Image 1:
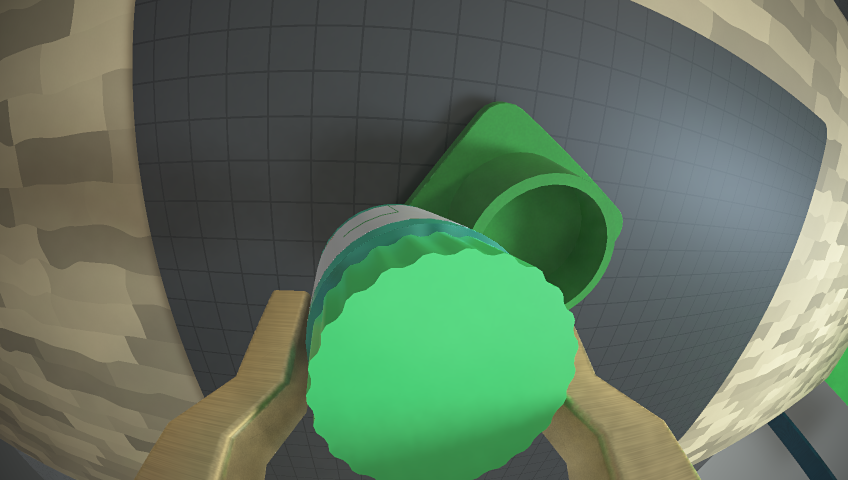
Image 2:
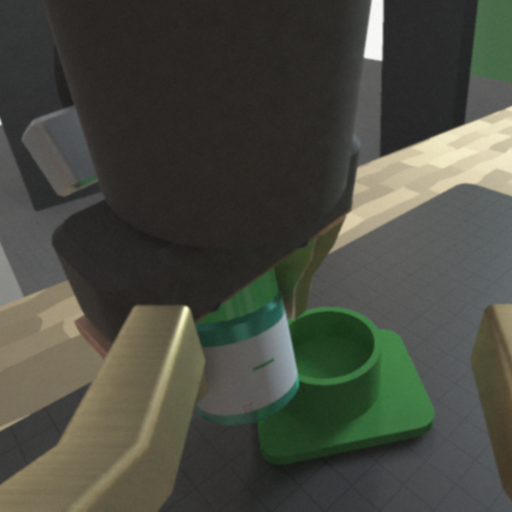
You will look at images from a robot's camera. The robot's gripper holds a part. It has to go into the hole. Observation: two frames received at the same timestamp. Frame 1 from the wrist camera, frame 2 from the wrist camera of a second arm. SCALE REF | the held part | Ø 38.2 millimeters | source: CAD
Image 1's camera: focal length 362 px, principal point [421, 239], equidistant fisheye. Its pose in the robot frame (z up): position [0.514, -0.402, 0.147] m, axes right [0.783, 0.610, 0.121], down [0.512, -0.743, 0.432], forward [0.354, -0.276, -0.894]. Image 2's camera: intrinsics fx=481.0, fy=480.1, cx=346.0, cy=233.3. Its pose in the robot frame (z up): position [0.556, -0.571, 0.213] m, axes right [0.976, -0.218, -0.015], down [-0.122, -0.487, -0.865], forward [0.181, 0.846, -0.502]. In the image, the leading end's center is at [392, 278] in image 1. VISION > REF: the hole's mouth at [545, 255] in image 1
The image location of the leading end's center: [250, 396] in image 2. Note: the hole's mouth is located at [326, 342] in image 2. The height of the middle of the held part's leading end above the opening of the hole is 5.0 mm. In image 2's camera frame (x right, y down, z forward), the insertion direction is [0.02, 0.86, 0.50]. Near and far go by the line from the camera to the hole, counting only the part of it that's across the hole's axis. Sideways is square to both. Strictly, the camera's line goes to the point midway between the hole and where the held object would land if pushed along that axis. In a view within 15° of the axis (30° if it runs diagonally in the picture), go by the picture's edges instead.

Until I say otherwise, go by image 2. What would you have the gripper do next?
Tilt the part's back end 5.0 degrees right and 15.7 degrees closer to the camera, pivoting on its leading end. Move the part 33.1 mm right and 29.4 mm farther from the camera. Then guide it straight in.
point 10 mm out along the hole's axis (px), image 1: [560, 273]
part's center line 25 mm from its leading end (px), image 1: [412, 314]
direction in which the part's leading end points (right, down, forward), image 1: [-0.23, -0.17, 0.96]
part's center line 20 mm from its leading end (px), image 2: [239, 349]
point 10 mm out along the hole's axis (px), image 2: [325, 324]
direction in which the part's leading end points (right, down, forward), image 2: [0.15, 0.95, 0.26]
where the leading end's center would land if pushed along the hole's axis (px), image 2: [251, 405]
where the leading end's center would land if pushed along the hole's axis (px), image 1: [391, 268]

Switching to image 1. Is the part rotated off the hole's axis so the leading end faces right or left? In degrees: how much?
12.4 degrees left

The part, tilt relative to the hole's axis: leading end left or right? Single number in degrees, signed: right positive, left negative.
-12.4
